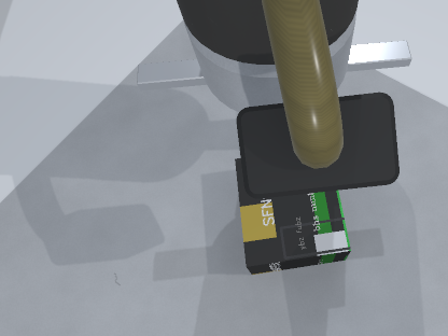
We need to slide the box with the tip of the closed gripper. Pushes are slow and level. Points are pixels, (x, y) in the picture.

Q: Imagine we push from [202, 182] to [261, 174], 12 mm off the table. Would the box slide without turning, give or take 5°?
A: No.
